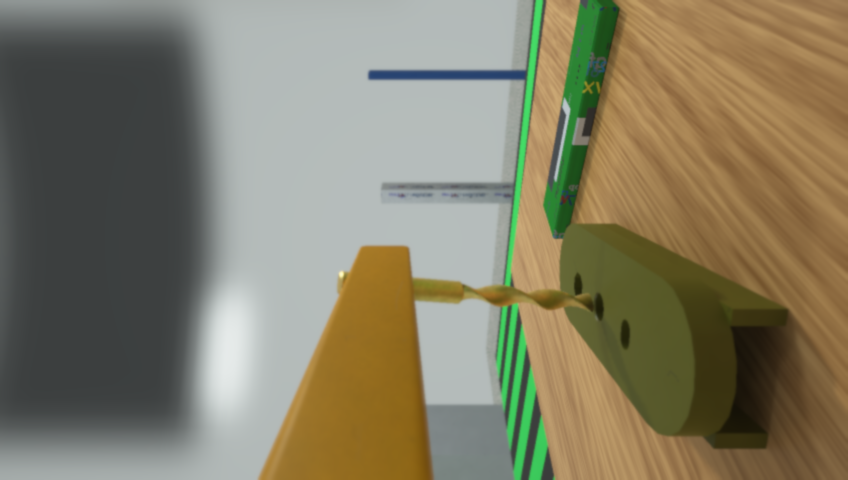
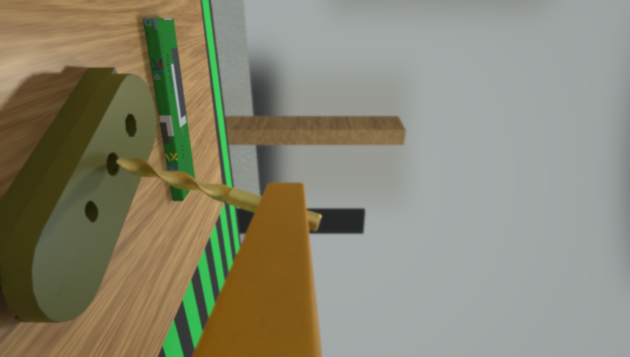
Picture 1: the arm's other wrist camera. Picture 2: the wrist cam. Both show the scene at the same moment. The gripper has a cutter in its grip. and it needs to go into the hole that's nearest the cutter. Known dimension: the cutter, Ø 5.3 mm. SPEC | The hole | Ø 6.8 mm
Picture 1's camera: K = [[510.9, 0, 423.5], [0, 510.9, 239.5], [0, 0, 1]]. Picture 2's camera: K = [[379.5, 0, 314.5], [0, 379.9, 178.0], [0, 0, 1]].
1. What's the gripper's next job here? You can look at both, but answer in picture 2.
Swing the cutter's back end 17° toward the top of the picture and 3° further from the camera, pivoting on its leading end. Shift the cutter 0.8 mm toward the bottom of the picture and 1.6 mm nearer to the camera. Then guide it straight in.
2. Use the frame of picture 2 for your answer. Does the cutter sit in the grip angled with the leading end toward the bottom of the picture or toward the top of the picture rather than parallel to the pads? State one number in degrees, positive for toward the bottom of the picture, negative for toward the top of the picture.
-13
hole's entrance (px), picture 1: (598, 307)
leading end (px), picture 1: (589, 302)
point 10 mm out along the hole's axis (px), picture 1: (558, 307)
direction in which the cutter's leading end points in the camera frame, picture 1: [0.96, 0.10, 0.28]
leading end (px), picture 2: (121, 161)
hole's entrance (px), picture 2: (113, 164)
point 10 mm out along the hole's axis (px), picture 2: (146, 164)
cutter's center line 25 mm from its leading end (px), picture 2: (198, 185)
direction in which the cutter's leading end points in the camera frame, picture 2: [-0.96, -0.29, 0.04]
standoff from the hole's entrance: 1.7 mm
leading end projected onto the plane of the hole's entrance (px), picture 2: (115, 161)
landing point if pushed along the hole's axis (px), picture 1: (596, 302)
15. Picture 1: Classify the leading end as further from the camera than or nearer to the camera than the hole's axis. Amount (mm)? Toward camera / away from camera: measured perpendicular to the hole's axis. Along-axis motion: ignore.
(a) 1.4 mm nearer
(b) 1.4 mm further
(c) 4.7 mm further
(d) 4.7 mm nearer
b
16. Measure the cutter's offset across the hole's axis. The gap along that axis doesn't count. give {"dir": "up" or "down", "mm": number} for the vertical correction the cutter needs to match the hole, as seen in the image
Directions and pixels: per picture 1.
{"dir": "down", "mm": 1.1}
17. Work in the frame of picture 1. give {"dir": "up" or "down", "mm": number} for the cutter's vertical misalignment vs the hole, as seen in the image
{"dir": "up", "mm": 1.1}
